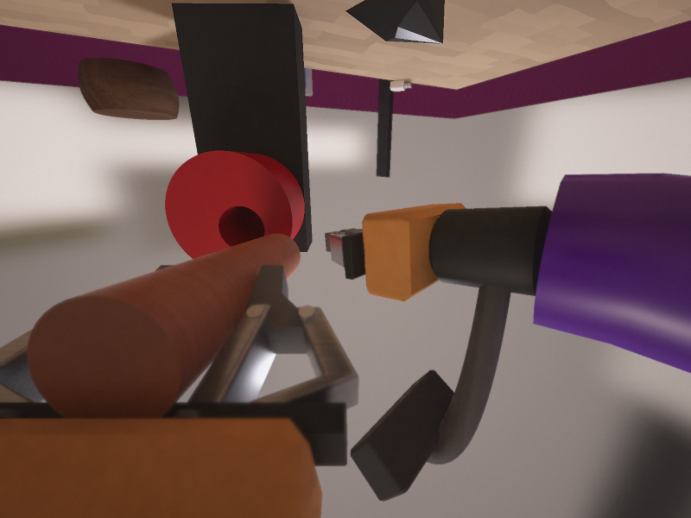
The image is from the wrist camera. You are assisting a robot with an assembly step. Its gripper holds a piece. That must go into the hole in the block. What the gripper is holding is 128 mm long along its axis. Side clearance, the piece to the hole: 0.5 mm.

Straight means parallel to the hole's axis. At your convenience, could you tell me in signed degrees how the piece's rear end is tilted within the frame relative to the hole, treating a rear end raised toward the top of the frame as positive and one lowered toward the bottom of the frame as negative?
+9°

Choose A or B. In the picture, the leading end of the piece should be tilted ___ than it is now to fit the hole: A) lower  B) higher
B

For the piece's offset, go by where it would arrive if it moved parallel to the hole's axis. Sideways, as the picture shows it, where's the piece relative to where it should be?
Too far right

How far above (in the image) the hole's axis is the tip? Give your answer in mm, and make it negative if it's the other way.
-15

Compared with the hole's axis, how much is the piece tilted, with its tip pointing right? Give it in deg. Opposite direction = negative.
0

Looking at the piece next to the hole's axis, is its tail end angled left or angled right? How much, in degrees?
0°
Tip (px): (277, 255)
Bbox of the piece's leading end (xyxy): [255, 233, 300, 277]
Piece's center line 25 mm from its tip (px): (266, 263)
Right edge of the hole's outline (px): (264, 229)
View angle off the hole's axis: 25°
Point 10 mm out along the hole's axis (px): (235, 232)
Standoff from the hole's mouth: 10 mm
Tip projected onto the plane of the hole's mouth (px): (281, 251)
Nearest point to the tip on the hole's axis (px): (235, 232)
